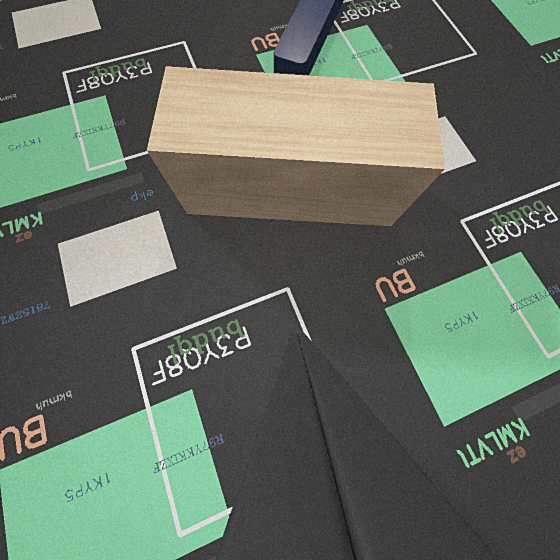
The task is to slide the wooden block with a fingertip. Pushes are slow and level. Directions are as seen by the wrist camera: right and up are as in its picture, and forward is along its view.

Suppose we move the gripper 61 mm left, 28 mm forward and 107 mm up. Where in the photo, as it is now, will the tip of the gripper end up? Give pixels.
[179, 127]

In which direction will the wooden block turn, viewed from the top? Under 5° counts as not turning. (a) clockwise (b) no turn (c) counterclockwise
a

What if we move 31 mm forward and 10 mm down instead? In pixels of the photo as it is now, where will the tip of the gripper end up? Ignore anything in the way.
[293, 343]

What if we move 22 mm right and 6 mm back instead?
[351, 342]

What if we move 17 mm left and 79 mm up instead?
[257, 154]

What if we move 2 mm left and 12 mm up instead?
[291, 310]
